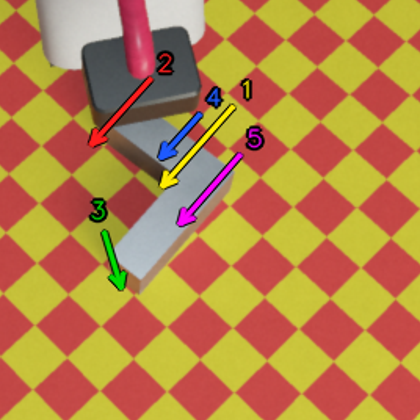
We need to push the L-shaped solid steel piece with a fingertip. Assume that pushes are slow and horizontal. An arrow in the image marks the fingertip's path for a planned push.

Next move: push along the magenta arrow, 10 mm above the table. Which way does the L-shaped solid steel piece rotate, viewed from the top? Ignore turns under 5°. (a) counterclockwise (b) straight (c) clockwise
c
